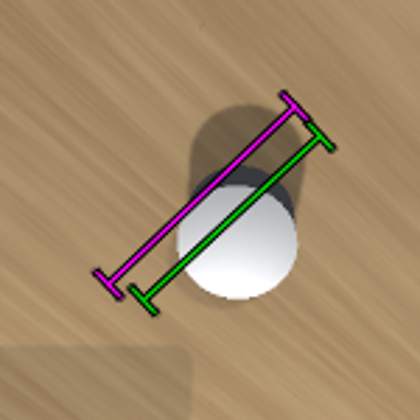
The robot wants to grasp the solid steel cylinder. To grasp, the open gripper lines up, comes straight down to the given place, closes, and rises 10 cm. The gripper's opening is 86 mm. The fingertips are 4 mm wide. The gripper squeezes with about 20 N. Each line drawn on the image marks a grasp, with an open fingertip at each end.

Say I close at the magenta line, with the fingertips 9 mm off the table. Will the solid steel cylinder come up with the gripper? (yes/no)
no
